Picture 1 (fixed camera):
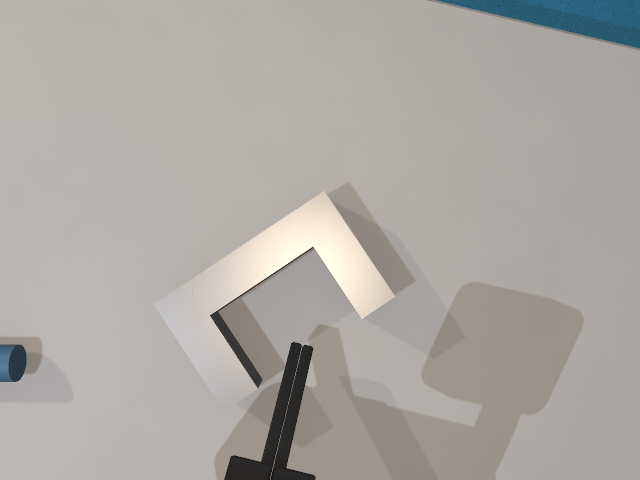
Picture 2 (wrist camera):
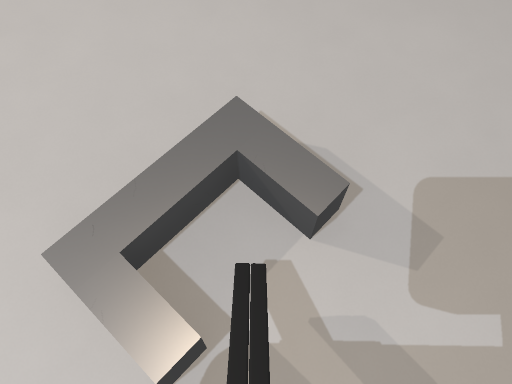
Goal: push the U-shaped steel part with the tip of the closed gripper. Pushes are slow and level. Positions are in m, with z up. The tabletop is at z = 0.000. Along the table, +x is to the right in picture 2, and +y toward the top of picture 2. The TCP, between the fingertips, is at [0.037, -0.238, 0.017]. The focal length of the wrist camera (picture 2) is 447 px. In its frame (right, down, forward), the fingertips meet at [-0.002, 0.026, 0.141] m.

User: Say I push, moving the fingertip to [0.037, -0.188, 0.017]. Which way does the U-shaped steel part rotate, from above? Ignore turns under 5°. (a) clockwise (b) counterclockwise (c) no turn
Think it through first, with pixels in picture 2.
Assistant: The push goes from [250, 273] to [251, 142].
In picture 2, it goes mostly up.
The center of mass is at [193, 218]. Projected to the push's height, it's at [191, 210].
The push's line passes right of the center of mass.
Pushing up, right of the center of mass, turns it counterclockwise.
Answer: b

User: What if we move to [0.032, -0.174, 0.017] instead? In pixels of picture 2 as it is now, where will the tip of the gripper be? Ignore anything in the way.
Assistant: [237, 110]

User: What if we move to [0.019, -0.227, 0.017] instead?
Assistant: [196, 241]

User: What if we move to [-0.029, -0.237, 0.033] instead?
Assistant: [19, 251]
